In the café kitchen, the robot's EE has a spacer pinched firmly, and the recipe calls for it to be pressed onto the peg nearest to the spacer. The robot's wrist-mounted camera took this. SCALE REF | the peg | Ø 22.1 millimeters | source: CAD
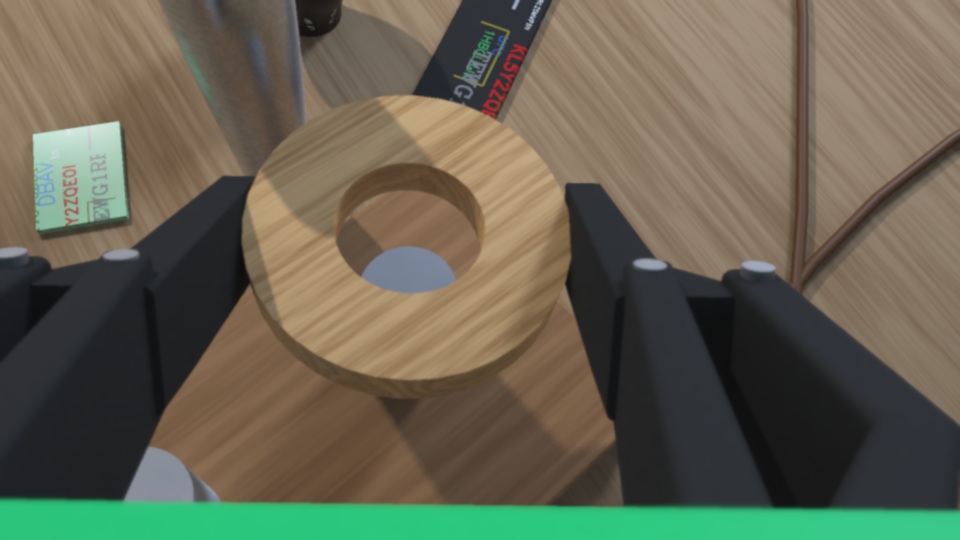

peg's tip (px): (408, 291)
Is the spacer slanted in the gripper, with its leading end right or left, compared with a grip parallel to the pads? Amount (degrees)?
4° left
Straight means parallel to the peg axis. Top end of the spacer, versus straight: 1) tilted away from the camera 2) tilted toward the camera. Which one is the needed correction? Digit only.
2
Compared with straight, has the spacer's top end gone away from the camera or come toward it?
Away
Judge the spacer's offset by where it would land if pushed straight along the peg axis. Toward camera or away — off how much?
1 mm toward the camera.
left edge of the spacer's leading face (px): (248, 252)
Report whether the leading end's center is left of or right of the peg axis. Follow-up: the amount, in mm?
0 mm
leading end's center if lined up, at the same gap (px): (406, 246)
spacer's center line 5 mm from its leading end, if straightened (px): (407, 239)
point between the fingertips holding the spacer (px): (412, 225)
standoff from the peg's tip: 23 mm
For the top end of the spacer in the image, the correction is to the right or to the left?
left
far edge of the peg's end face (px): (406, 246)
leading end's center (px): (408, 250)
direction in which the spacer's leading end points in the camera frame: [-0.11, 0.47, 0.88]
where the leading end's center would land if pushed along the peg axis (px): (410, 295)
